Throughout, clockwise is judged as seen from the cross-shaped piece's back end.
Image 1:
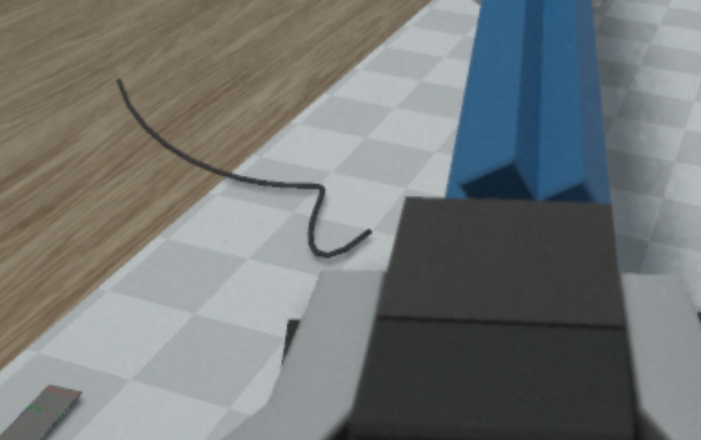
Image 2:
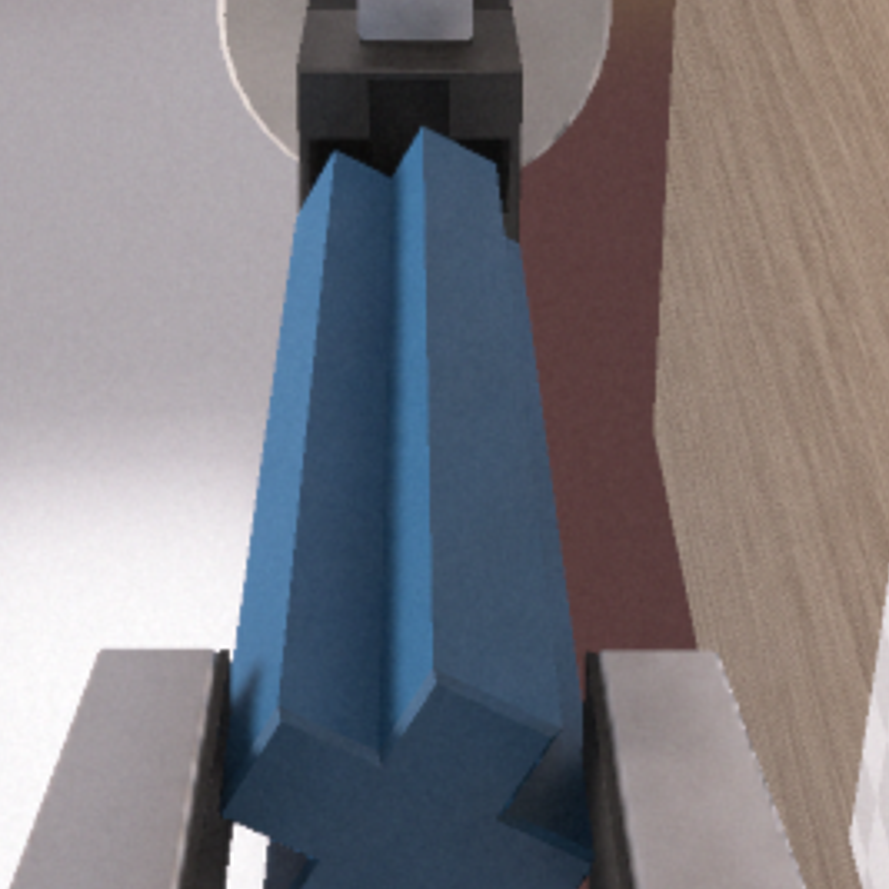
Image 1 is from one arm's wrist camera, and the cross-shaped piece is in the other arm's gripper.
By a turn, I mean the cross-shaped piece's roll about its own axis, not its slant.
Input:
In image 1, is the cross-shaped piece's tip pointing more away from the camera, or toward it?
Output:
Toward
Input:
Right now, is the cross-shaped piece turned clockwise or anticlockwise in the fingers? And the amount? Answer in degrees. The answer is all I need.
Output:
Clockwise, 29°
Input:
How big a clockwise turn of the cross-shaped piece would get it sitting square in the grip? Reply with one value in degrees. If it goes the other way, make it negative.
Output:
-29
